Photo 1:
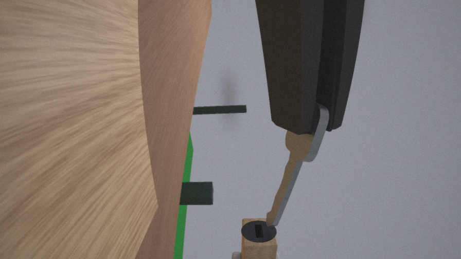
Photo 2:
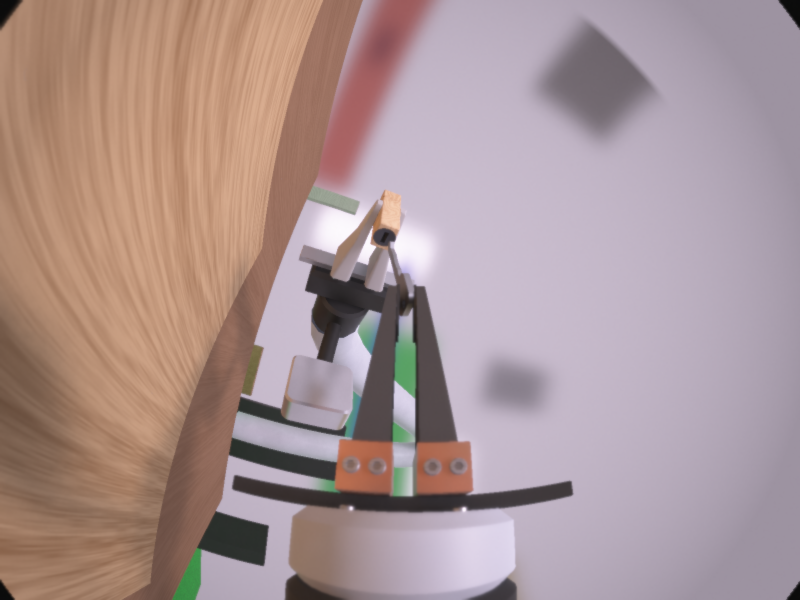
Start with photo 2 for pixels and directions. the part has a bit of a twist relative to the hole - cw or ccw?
ccw
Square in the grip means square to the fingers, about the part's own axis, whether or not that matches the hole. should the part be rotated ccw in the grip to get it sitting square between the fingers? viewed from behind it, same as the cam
yes
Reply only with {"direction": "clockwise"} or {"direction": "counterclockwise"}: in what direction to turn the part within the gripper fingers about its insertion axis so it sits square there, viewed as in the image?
{"direction": "counterclockwise"}
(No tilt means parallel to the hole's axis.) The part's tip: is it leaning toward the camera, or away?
toward
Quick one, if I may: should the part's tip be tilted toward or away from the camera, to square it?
Away
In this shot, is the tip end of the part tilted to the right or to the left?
It's tilted to the left.
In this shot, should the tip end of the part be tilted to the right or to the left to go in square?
It should be tilted to the right.
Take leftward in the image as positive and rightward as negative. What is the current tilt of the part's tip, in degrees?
13.6°
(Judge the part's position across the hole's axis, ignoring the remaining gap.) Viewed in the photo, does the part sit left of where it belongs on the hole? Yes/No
No
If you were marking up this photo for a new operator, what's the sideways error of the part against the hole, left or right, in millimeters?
Right, 3.5 mm
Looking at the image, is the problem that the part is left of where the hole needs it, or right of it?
It's right of it.
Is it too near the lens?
No
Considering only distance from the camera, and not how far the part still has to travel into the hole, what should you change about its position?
Move it closer to the camera
